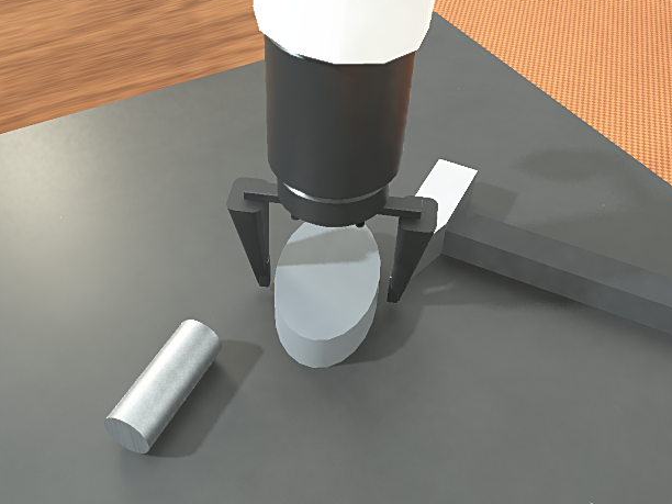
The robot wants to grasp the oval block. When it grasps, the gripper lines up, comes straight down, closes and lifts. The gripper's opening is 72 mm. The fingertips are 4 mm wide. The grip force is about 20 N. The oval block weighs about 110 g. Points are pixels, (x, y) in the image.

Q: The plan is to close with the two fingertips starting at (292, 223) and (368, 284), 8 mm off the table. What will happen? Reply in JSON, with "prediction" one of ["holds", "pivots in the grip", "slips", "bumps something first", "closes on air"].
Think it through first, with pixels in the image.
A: Way in: a finger hits the oval block at (374, 263).
Answer: {"prediction": "bumps something first"}
